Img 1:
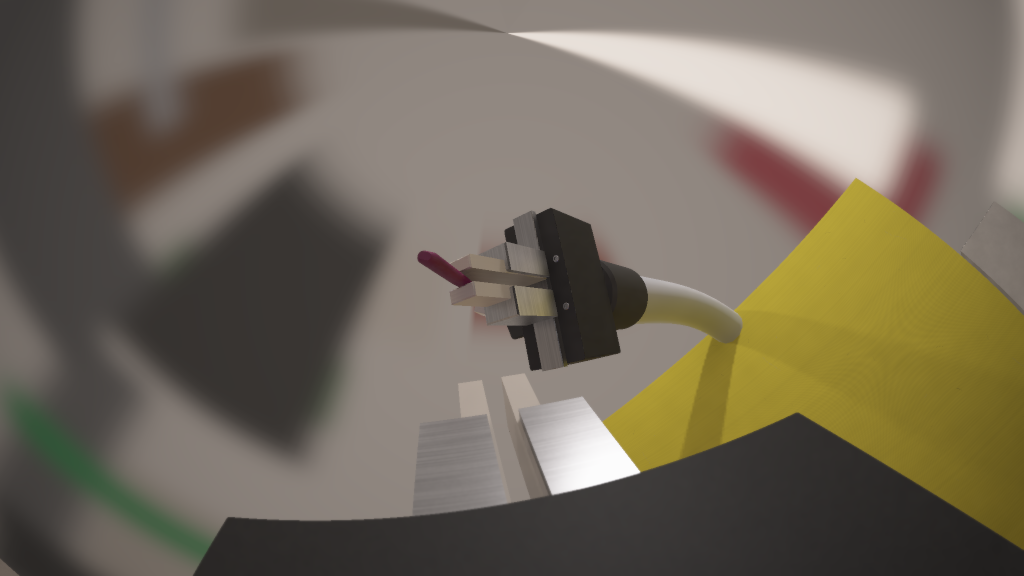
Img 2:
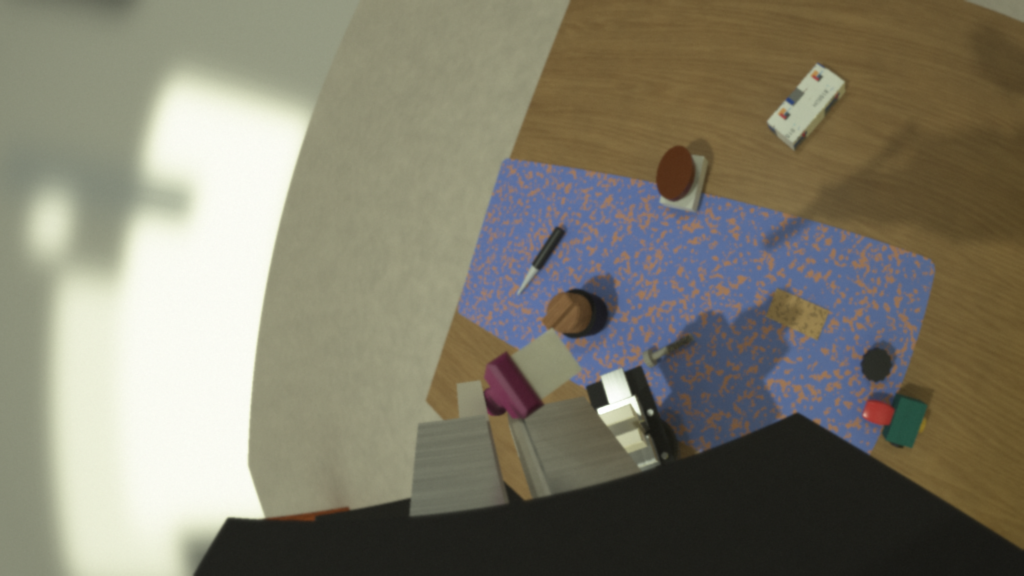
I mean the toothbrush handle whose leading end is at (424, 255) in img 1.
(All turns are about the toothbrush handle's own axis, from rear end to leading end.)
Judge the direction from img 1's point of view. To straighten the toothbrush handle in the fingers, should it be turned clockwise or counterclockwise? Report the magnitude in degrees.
Counterclockwise, 25°
